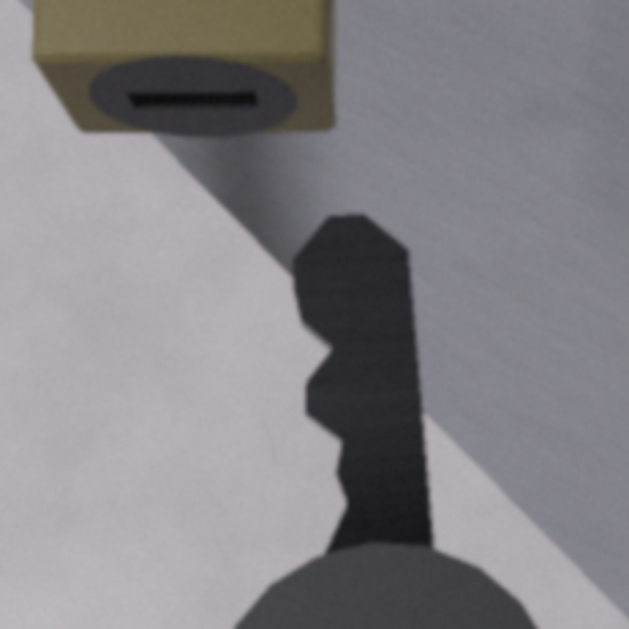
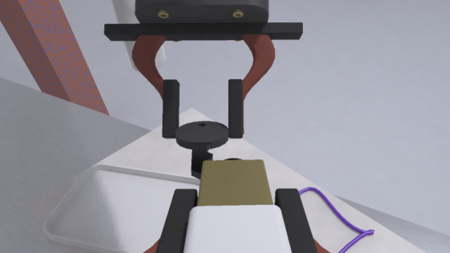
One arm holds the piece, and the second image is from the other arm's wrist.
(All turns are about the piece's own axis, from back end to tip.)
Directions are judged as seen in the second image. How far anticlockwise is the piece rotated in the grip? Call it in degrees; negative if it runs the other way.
0
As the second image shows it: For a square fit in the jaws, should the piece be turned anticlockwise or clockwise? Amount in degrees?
0°
